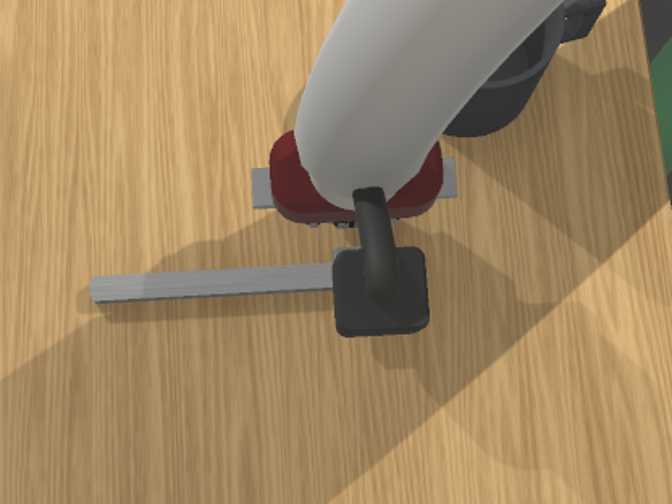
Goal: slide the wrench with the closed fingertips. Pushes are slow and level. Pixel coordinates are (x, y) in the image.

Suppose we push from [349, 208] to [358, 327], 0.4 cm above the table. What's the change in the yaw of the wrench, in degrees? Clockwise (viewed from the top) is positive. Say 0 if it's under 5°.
33
